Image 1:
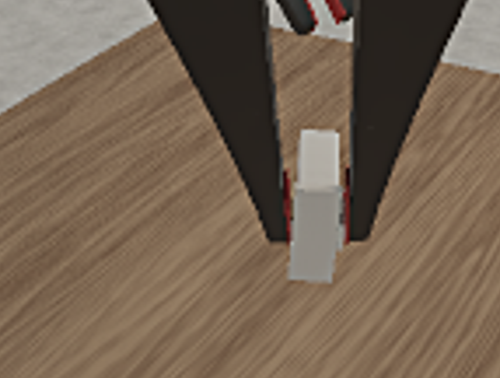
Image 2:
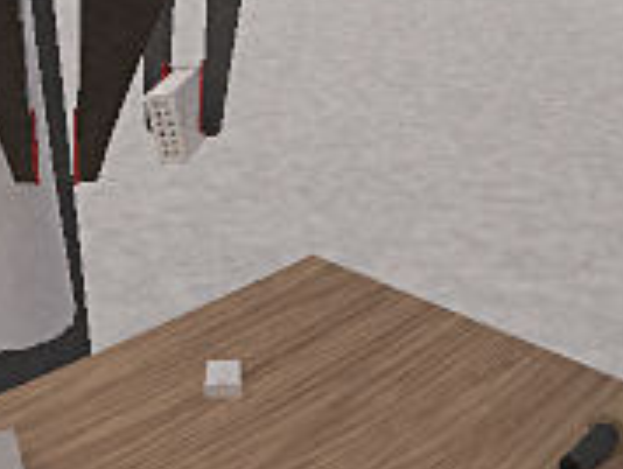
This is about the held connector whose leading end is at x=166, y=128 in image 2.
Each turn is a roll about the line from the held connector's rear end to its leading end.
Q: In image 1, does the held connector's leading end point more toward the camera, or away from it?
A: Away
